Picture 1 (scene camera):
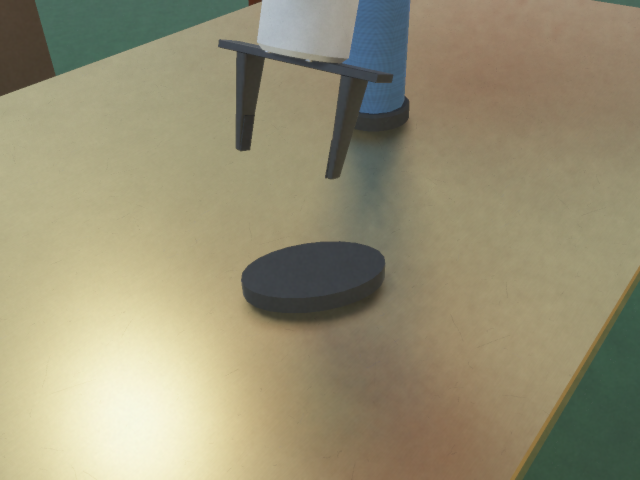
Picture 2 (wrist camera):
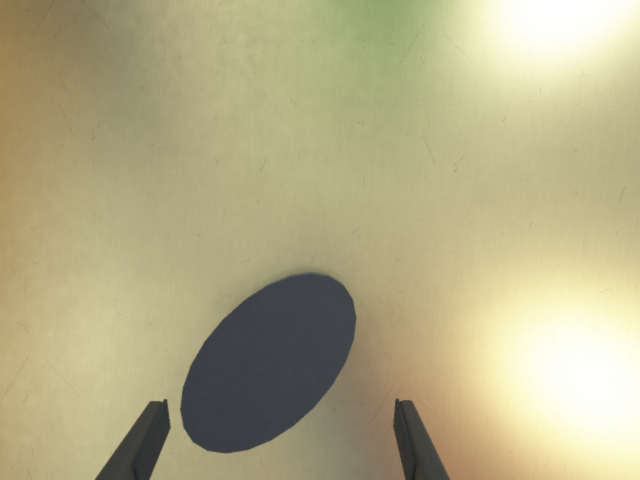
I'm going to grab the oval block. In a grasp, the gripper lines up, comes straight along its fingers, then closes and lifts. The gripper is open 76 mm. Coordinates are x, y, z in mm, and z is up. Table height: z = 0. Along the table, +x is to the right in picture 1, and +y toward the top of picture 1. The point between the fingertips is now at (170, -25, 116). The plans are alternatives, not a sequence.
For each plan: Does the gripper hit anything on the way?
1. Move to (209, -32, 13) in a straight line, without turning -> Yes.
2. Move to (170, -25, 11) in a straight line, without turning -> Yes.
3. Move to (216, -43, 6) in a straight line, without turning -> Yes.
